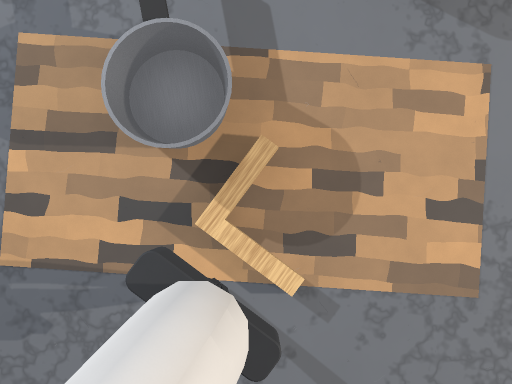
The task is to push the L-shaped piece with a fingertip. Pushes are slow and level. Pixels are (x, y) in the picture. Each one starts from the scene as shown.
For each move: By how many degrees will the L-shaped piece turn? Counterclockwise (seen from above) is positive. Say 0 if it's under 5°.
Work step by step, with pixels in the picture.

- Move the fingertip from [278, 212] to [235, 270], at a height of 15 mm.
Center of mass: [247, 219]
Looking along the push, its line passes 20 mm left of the center of mass.
Pushing on the left turns it clockwise.
Answer: -15

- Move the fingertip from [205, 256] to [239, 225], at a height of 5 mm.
Center of mass: [247, 219]
The line of the push goes through the center of mass.
That leaves almost no lever to turn it.
Answer: 0

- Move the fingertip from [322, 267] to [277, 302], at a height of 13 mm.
Center of mass: [247, 219]
Looking along the push, its line passes 80 mm left of the center of mass.
Pushing on the left turns it clockwise.
Answer: -24

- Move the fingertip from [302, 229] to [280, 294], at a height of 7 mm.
Center of mass: [247, 219]
Looking along the push, its line passes 54 mm left of the center of mass.
Pushing on the left turns it clockwise.
Answer: -20

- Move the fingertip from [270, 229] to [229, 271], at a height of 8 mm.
Center of mass: [247, 219]
Looking along the push, its line passes 23 mm left of the center of mass.
Pushing on the left turns it clockwise.
Answer: -20
